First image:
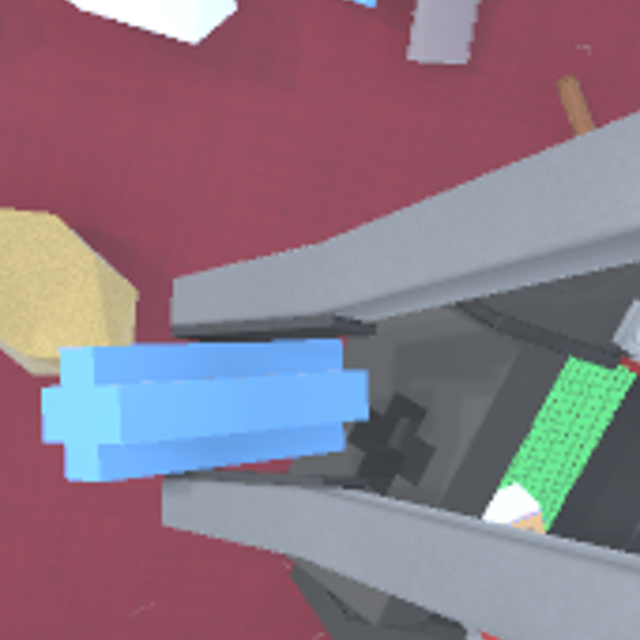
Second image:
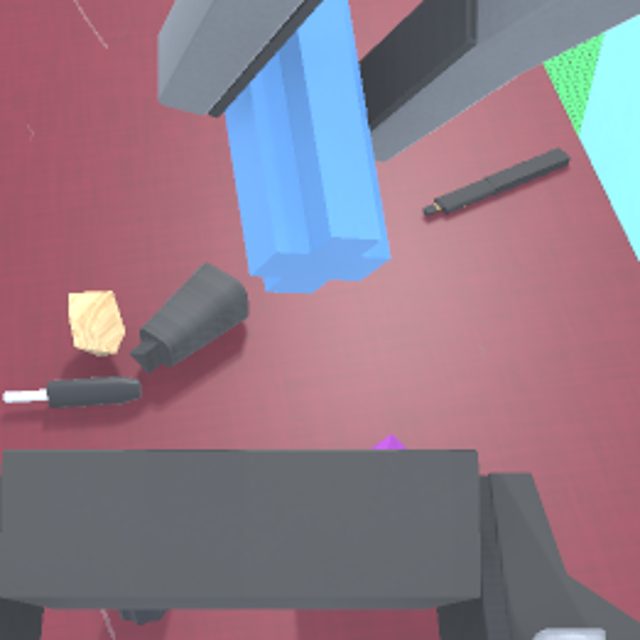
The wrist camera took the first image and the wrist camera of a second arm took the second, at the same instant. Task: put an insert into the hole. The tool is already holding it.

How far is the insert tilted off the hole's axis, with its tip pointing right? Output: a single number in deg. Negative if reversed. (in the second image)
8.5
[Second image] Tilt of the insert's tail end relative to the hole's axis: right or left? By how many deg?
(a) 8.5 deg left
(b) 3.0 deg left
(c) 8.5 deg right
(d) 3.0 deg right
a
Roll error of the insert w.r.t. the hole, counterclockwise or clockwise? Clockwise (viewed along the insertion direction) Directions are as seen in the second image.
counterclockwise
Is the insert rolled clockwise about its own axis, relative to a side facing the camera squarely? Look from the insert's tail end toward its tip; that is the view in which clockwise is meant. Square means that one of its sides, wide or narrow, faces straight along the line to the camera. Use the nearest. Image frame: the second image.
no
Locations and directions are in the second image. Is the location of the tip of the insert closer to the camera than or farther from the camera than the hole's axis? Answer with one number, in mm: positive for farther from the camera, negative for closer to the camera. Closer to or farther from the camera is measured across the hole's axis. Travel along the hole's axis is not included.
-1.2
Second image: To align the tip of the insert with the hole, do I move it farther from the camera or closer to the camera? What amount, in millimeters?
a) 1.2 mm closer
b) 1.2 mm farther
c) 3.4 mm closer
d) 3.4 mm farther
b
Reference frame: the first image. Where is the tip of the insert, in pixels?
x=324, y=395
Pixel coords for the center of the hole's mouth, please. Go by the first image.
x=389, y=444
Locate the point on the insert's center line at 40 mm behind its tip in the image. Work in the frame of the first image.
x=103, y=413
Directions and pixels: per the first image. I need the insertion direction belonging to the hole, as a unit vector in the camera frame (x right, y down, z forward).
[0.73, 0.00, 0.69]
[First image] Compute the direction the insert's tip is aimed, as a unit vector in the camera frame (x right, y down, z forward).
[0.77, -0.13, 0.62]
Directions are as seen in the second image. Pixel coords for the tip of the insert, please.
x=320, y=267
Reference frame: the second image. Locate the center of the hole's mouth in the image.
x=257, y=469
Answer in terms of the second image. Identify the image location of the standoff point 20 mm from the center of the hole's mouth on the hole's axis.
x=257, y=306
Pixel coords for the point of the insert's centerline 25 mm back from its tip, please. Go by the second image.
x=289, y=70
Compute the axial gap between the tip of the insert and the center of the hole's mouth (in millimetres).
24.3 mm
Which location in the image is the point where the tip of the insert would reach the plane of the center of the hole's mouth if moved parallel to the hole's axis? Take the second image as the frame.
x=322, y=467
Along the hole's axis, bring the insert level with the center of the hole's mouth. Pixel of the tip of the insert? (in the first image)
x=417, y=407
